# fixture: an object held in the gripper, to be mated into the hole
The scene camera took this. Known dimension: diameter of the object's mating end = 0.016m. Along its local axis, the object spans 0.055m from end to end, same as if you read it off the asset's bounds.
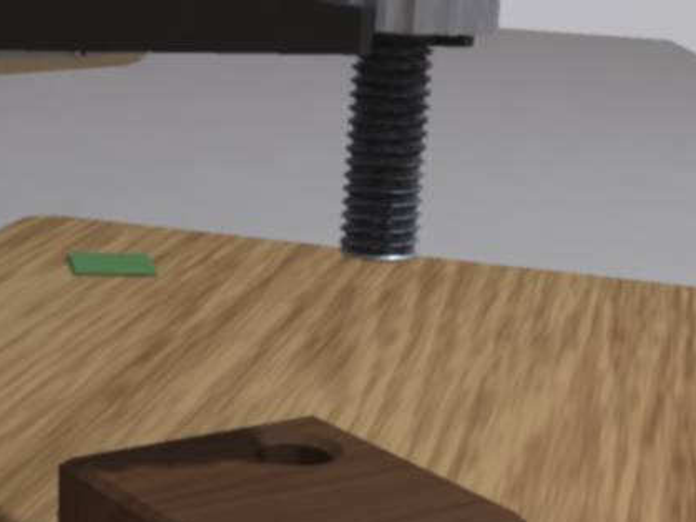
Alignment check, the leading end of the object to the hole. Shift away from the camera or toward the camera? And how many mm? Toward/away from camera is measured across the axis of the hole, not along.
Away, 8 mm
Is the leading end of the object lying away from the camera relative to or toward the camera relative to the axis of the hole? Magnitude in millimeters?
Toward, 8 mm
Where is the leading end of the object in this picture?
[378, 254]
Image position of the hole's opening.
[293, 448]
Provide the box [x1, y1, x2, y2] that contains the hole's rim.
[253, 434, 334, 462]
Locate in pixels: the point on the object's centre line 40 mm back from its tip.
[393, 45]
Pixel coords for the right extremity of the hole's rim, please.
[334, 451]
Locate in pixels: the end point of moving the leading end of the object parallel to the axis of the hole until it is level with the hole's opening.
[362, 465]
